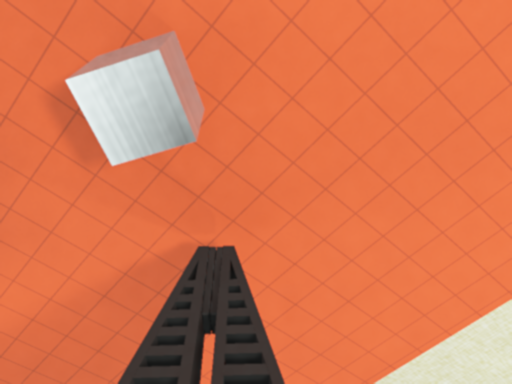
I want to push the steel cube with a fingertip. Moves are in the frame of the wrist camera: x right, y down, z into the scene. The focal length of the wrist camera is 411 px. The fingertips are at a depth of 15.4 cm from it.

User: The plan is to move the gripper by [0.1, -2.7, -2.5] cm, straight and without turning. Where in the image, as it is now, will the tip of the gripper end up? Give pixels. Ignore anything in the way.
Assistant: [212, 181]

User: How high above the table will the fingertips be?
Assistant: 1.9 cm

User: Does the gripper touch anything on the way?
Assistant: No
